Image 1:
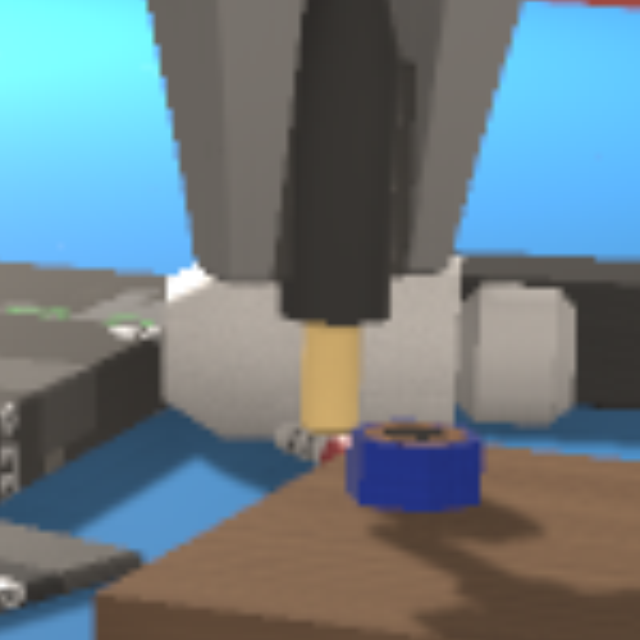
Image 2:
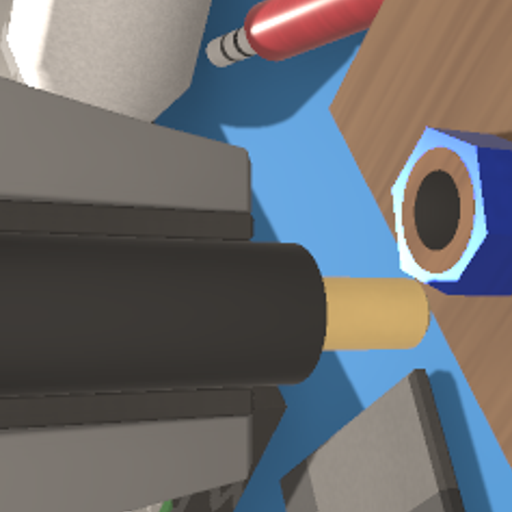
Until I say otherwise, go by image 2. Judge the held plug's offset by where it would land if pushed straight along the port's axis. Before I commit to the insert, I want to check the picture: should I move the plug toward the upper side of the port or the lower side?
Move it toward the upper side in the picture.
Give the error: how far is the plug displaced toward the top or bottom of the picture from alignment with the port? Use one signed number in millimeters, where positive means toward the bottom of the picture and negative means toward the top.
+8.0 mm
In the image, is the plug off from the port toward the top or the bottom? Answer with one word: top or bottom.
bottom
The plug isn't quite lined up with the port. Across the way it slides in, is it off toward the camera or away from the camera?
away
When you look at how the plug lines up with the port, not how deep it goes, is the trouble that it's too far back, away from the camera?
Yes
